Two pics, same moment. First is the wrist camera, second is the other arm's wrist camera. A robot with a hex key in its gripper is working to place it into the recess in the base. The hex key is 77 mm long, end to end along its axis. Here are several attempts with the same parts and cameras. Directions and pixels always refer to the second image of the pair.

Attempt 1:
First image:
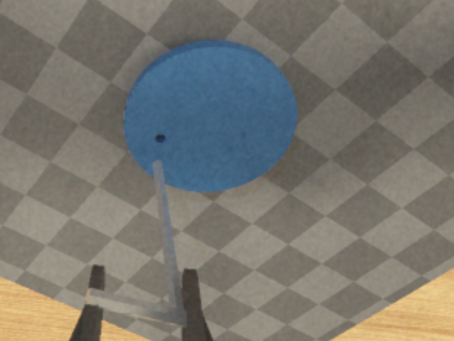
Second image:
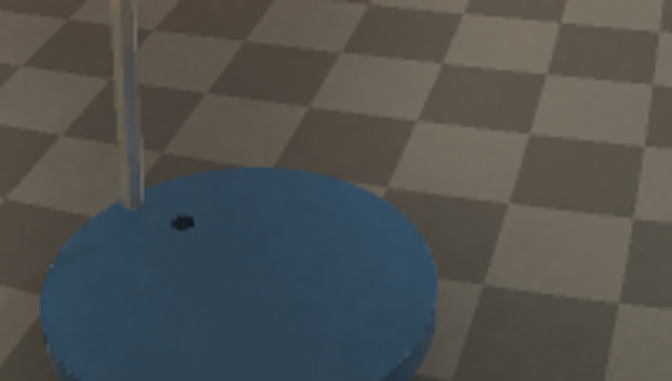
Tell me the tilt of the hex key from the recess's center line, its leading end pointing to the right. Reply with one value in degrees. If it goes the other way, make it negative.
-4

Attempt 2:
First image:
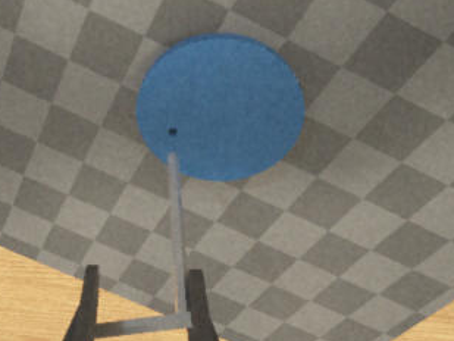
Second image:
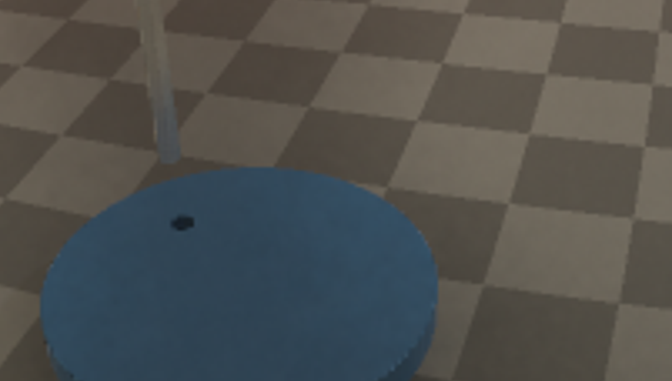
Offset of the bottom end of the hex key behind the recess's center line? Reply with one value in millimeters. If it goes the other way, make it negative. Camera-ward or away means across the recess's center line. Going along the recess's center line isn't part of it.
-1
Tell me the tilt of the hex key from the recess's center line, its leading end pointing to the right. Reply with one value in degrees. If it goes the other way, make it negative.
1

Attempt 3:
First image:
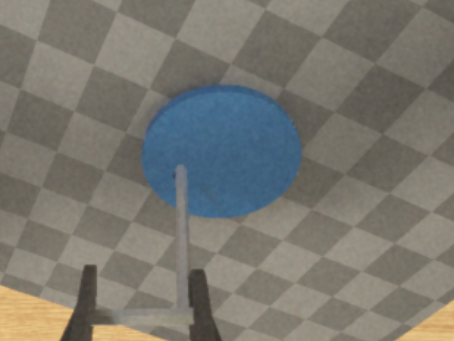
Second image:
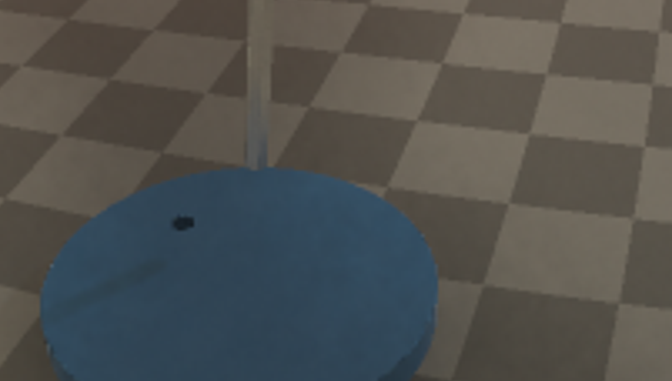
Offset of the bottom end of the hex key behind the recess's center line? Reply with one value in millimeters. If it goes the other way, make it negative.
-1
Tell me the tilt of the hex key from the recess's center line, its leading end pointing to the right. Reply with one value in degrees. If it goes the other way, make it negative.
-6

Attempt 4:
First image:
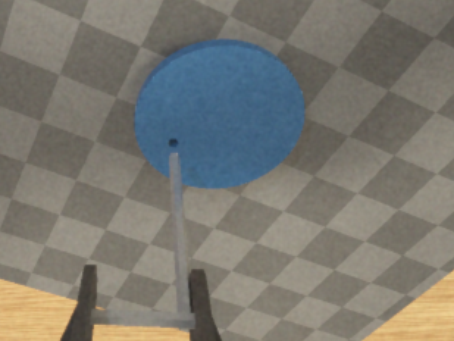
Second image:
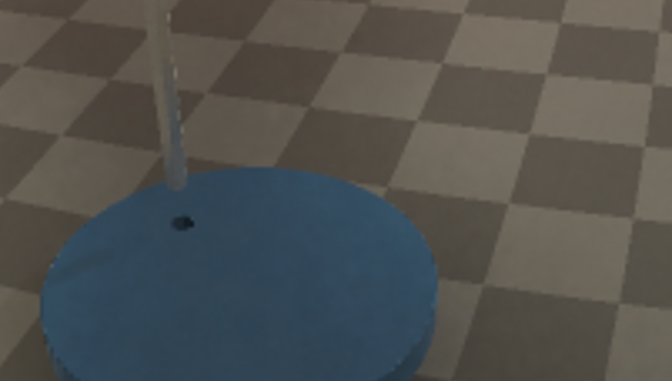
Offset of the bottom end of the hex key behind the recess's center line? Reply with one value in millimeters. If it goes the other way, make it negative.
0
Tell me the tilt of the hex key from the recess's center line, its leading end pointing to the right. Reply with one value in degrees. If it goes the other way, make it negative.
0

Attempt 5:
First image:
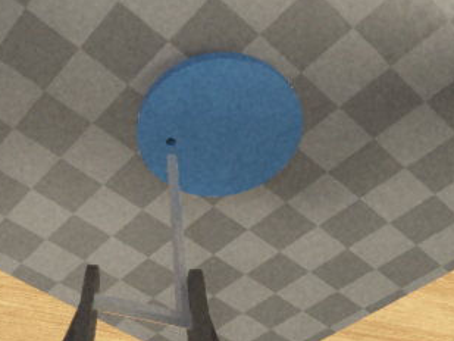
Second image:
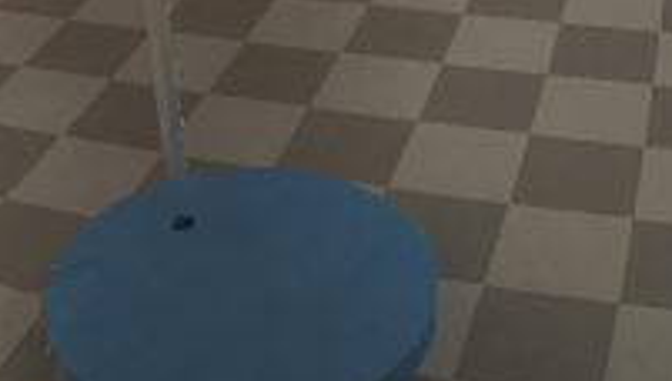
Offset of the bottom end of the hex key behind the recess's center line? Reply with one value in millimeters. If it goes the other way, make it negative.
0
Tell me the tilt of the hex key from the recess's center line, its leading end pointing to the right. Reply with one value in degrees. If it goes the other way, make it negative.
0
